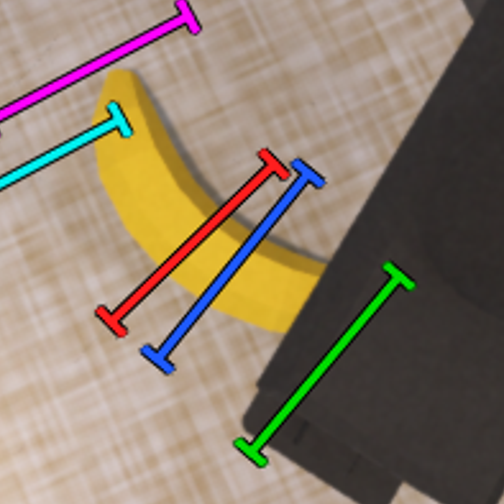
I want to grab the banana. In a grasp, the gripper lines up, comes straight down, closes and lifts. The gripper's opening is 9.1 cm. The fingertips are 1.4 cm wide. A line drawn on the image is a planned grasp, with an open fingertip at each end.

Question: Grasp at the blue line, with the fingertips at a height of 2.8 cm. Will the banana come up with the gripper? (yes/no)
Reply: no
